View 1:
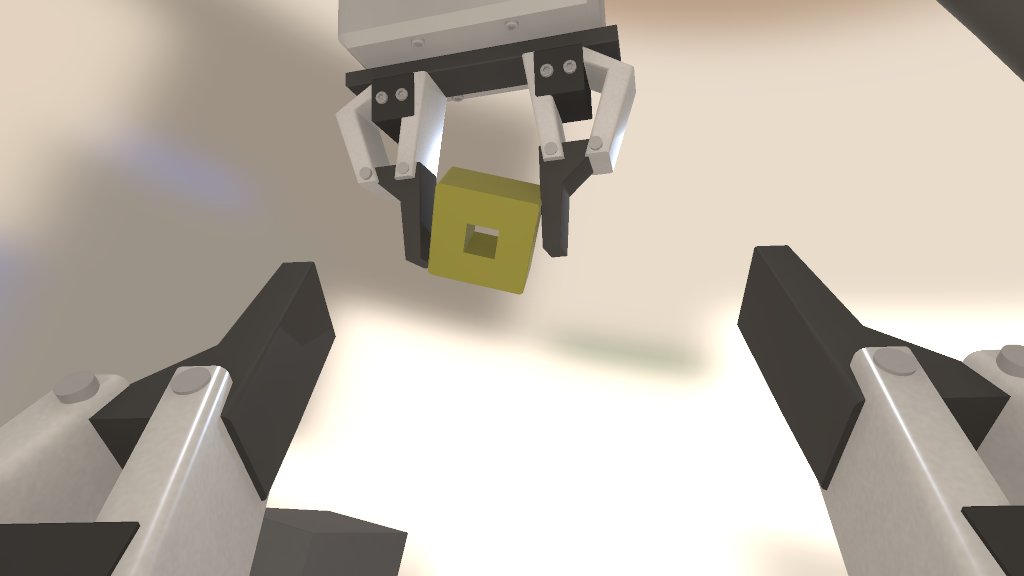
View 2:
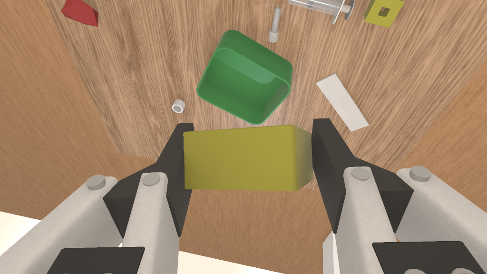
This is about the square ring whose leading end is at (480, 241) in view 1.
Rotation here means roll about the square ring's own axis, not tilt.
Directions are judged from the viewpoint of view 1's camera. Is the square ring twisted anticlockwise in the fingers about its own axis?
No
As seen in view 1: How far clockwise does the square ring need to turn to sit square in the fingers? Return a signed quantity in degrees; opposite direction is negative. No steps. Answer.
-20
